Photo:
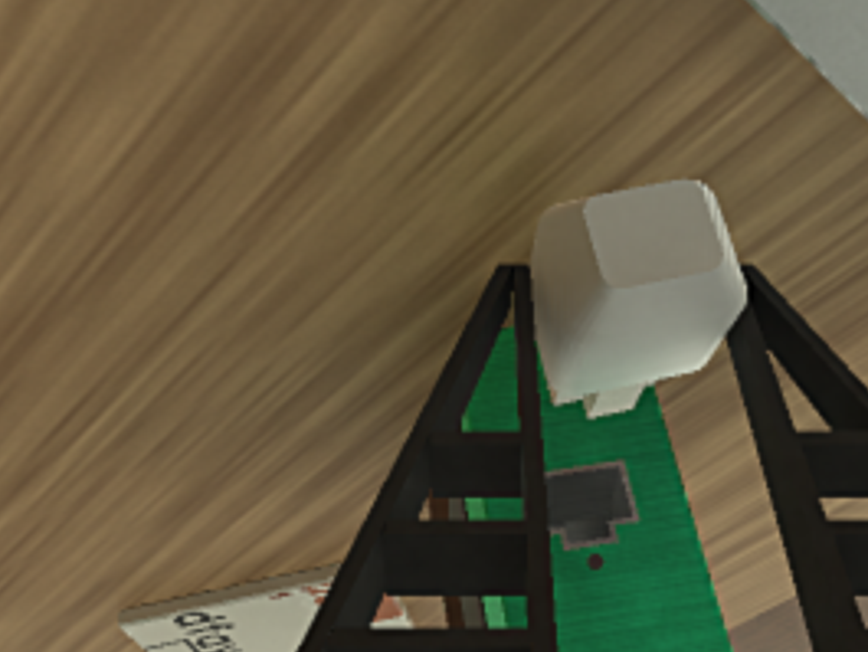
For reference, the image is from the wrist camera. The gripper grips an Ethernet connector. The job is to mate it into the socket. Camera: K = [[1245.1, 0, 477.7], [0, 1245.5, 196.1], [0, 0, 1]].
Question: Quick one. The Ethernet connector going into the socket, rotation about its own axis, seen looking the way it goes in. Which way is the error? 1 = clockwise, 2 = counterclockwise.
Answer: 2

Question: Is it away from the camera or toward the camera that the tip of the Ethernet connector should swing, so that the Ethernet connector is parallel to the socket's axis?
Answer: Toward

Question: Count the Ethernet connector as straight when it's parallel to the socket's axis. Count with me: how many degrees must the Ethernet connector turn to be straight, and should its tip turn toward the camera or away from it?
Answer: 12 degrees, toward the camera.

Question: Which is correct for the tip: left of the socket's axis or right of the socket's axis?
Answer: Left

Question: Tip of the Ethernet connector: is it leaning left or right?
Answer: Left.

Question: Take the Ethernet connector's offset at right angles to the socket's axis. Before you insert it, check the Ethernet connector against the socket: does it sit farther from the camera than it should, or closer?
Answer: Farther

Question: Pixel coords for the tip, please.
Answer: (596, 367)

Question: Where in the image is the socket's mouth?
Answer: (579, 498)

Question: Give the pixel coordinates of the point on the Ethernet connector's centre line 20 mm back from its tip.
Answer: (623, 303)

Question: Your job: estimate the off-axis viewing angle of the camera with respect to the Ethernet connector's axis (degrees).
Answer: 19

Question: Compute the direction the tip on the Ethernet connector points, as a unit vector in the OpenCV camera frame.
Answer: [-0.04, 0.43, 0.90]

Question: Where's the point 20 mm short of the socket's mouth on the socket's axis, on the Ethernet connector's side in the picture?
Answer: (593, 422)

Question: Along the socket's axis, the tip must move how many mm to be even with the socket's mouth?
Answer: 27.7 mm

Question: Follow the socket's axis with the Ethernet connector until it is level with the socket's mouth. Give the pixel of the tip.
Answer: (577, 478)
